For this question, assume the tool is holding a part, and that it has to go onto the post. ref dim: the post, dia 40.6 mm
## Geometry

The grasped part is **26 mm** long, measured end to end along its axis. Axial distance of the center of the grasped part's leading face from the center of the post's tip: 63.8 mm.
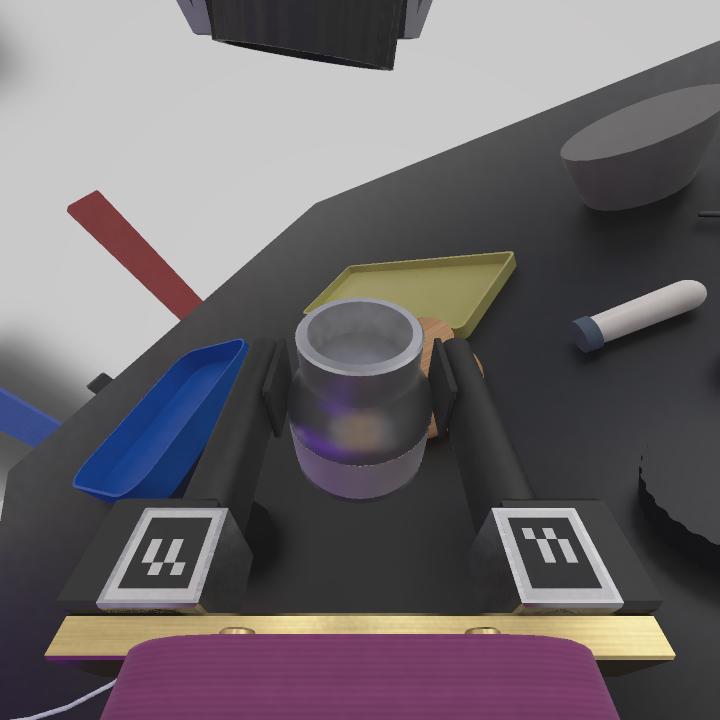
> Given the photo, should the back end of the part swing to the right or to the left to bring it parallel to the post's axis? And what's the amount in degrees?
7° left

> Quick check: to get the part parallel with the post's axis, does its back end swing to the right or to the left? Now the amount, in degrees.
7° left

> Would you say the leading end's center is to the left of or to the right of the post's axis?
Left

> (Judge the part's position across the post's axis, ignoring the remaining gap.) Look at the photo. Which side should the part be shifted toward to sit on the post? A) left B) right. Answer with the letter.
B

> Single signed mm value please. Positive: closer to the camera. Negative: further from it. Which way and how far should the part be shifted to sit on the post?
39

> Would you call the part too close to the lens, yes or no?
No
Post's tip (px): (359, 329)
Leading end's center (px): (306, 56)
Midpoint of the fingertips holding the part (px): (311, 36)
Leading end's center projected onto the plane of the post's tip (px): (324, 274)
